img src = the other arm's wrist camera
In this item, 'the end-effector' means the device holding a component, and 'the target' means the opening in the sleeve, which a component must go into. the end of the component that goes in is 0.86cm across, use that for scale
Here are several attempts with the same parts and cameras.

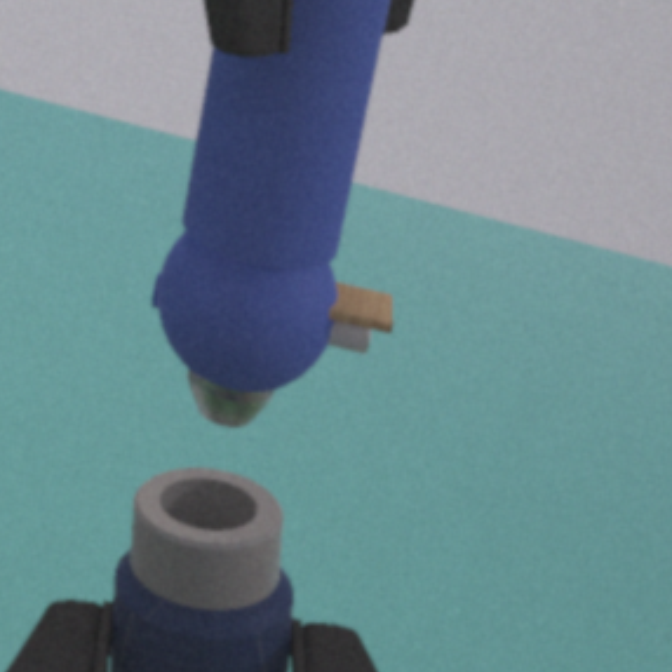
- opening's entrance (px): (208,503)

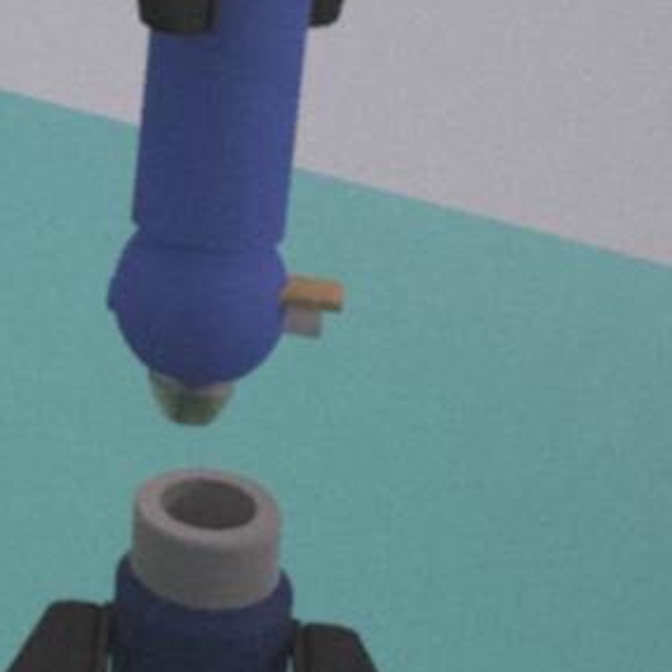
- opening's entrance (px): (208,503)

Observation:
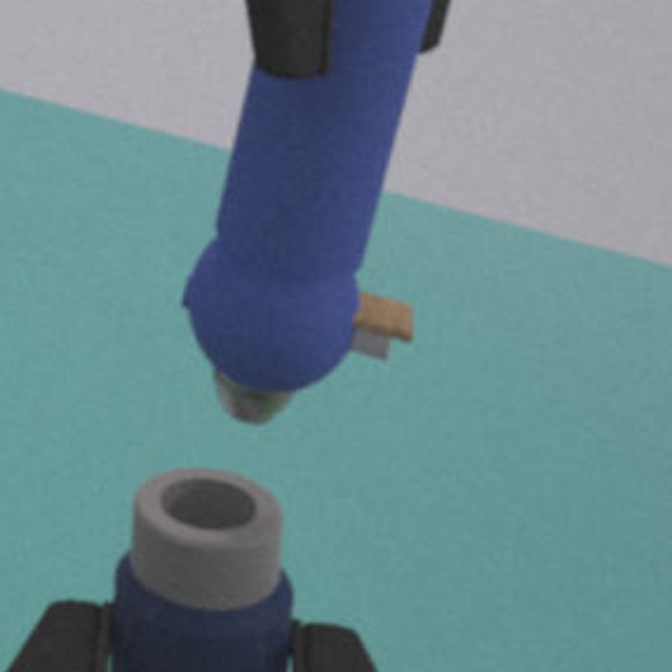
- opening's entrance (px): (208,503)

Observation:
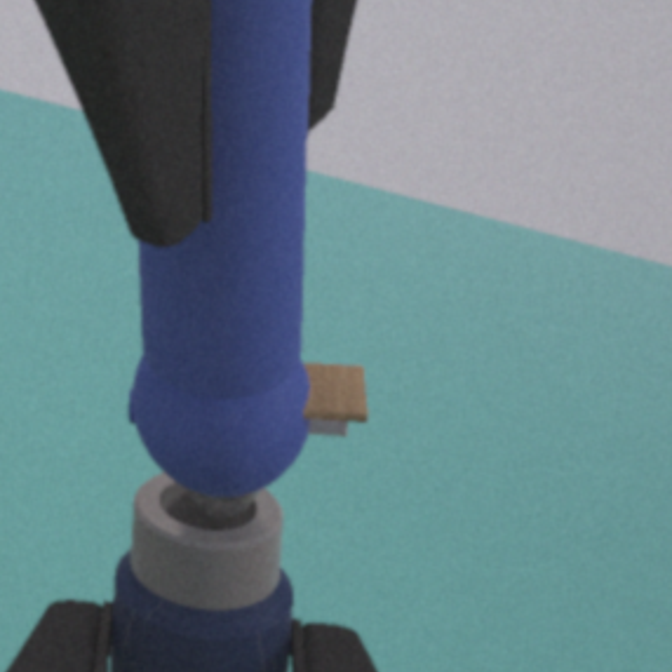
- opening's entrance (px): (208,503)
